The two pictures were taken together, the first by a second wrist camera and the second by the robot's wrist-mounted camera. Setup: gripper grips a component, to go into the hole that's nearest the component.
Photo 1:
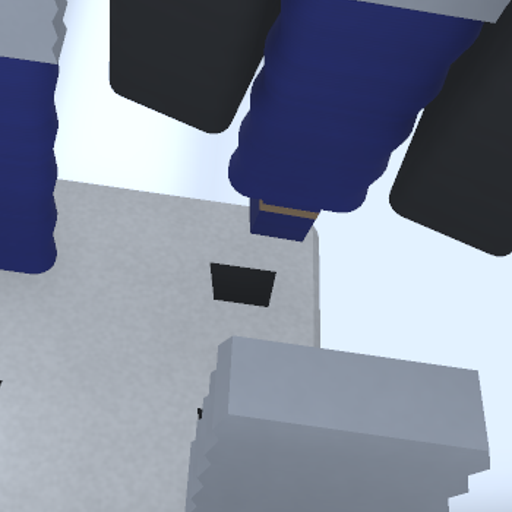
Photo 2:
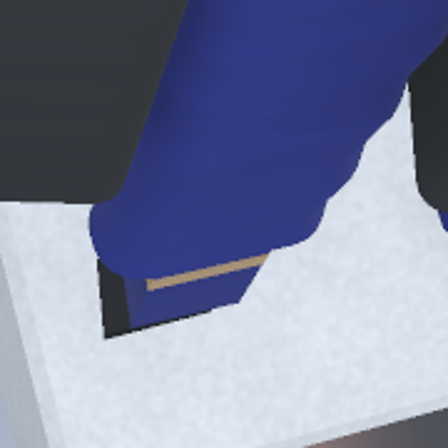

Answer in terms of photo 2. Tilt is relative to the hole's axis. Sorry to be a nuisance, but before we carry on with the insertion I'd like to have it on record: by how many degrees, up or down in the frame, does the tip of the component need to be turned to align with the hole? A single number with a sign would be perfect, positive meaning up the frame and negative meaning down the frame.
+20°
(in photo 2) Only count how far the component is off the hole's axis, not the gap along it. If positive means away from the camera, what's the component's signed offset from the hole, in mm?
-1.8 mm
